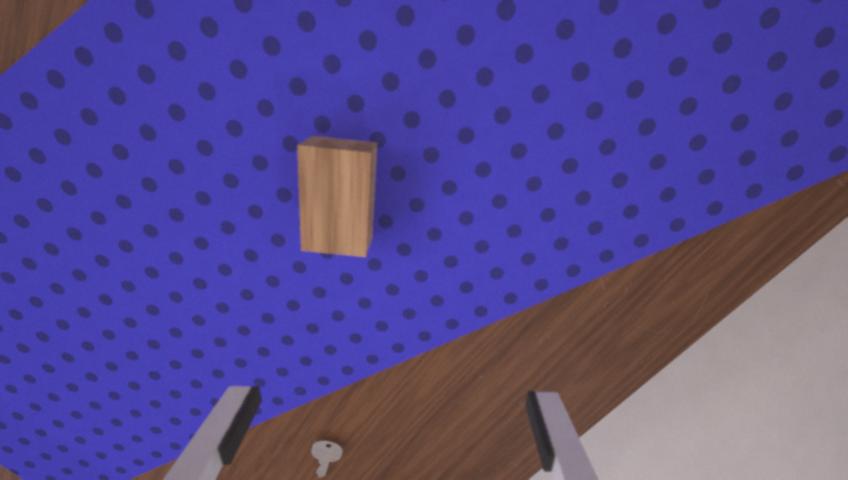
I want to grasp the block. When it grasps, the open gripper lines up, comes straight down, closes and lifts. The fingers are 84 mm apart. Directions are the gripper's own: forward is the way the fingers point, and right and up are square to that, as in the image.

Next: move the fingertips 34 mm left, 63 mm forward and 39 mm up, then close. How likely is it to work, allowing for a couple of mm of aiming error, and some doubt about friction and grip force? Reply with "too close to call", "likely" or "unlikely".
unlikely

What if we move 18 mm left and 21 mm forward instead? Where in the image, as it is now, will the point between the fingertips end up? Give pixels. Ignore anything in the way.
(350, 349)

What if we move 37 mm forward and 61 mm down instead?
(403, 428)

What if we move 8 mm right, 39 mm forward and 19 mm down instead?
(419, 355)

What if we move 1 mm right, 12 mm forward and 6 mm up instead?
(400, 355)

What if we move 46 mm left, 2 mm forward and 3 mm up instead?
(250, 379)

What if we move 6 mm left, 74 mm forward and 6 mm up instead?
(394, 264)

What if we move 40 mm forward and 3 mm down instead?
(401, 323)
